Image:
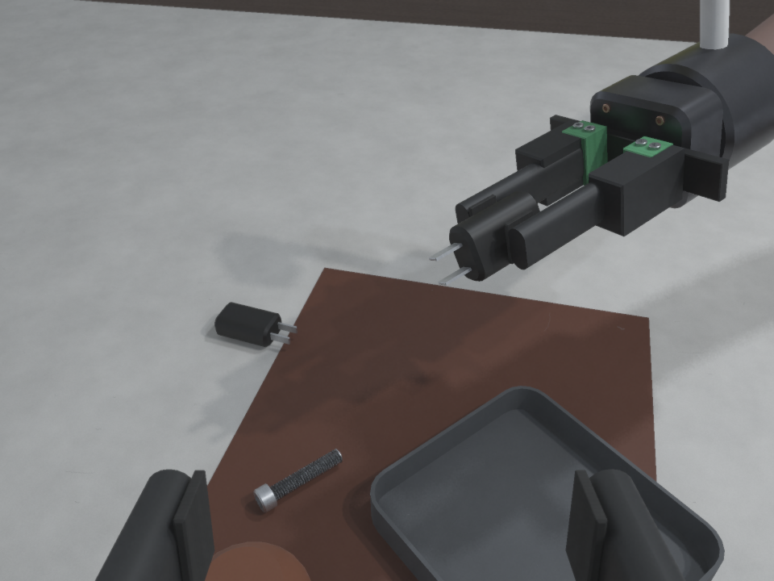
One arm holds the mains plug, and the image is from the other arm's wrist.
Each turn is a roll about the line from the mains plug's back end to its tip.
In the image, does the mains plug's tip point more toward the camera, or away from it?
Toward
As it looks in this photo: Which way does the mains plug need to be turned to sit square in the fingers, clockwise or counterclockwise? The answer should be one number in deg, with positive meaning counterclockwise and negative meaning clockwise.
-19.6
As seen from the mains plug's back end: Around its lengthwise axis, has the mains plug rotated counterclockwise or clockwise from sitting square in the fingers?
Clockwise
